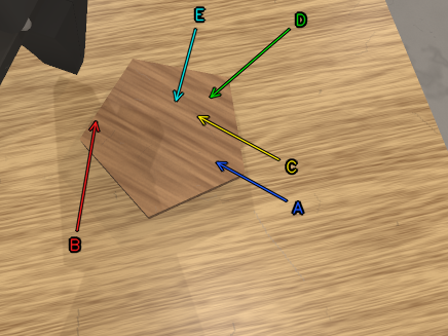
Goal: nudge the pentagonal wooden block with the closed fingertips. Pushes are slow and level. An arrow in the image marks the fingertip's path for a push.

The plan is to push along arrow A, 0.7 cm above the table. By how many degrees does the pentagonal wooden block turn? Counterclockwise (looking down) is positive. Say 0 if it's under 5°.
0
